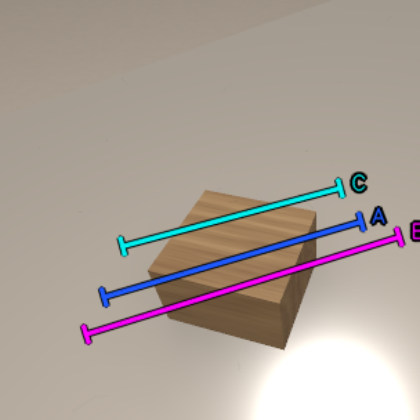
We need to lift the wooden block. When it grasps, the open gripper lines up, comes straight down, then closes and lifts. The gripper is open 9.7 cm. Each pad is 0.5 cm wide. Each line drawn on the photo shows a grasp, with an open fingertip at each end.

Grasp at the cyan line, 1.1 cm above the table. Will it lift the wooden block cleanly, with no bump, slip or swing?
No.
